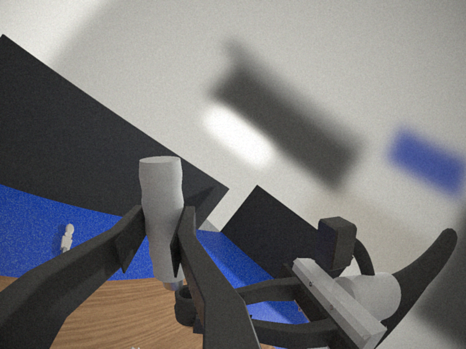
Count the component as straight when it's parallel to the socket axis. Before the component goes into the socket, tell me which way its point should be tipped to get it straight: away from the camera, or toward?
Toward
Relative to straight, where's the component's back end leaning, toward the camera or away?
It's leaning toward the camera.
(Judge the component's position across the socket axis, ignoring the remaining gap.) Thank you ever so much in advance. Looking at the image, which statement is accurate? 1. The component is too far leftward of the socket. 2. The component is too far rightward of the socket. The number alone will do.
1
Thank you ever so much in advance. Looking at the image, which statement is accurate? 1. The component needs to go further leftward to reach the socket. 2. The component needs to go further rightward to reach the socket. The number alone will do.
2
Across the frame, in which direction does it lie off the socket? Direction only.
left
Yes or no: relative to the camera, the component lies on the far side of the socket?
No
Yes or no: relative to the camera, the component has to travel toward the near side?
No
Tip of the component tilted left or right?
Right
